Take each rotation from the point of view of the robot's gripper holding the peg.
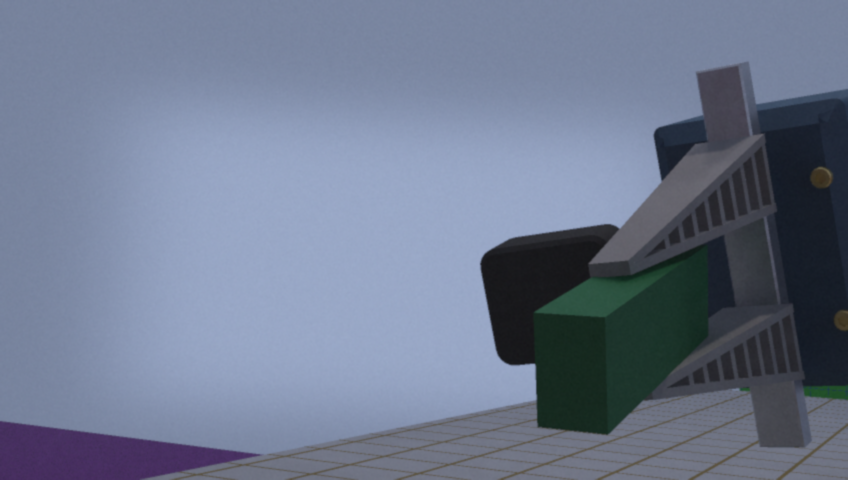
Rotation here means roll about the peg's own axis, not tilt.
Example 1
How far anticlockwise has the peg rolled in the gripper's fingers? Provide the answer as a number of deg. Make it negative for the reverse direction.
9

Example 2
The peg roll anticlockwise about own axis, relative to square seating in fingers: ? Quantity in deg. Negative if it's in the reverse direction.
9
